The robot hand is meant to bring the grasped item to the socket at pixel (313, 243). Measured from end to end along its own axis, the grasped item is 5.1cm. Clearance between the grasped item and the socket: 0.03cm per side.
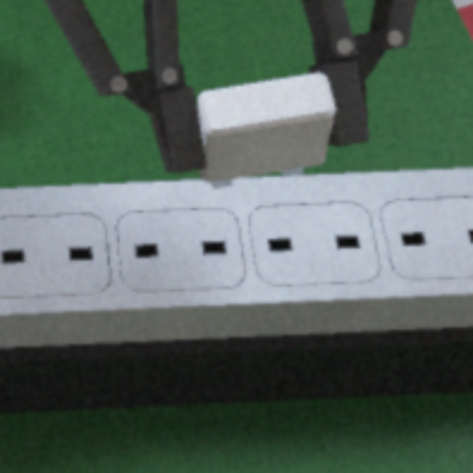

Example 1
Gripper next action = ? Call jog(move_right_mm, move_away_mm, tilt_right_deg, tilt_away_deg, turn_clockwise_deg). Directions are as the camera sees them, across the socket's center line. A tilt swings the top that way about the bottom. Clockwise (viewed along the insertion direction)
jog(21.3, 5.1, 0, 12, 6)
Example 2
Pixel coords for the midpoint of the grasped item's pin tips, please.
x=256, y=176
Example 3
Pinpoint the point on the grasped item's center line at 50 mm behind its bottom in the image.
x=266, y=103
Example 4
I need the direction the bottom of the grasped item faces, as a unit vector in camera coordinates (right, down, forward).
[0.05, 0.47, 0.88]
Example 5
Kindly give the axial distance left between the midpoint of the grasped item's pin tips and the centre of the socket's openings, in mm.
36.5 mm
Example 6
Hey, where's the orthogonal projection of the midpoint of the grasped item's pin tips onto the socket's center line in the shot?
x=326, y=175
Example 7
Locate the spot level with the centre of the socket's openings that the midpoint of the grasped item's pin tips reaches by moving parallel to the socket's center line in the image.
x=246, y=244
